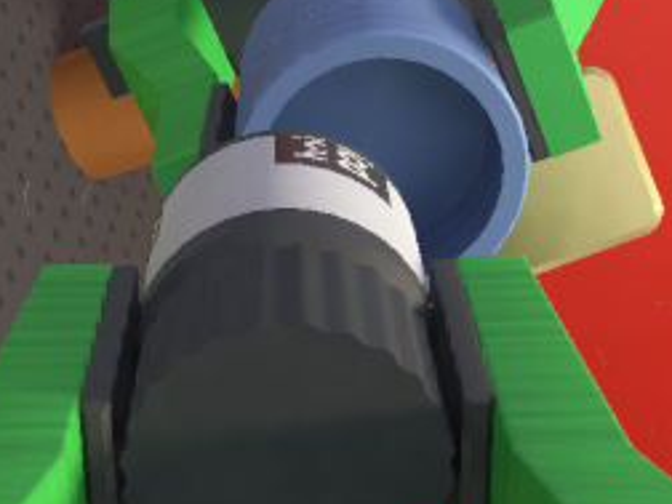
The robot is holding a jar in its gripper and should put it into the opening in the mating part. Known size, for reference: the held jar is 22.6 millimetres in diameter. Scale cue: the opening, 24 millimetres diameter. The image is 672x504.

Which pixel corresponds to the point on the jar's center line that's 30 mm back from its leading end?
[287, 424]
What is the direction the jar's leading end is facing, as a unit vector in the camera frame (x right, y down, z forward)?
[-0.02, -0.35, 0.93]
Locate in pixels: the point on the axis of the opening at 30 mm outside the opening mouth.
[409, 316]
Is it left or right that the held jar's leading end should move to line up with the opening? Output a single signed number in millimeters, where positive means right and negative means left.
9.7
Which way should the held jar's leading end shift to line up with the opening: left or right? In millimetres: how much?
right, 9.7 mm
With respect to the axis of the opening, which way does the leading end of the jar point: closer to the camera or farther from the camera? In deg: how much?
0°
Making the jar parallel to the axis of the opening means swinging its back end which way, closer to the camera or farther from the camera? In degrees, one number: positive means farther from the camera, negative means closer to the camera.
0
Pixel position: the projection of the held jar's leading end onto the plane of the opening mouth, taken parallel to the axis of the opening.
[282, 178]
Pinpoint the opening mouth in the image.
[381, 174]
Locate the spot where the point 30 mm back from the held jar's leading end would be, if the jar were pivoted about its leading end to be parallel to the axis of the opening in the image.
[287, 424]
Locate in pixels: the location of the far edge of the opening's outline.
[392, 284]
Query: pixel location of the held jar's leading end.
[283, 242]
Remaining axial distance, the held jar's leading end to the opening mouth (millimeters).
15.0 mm
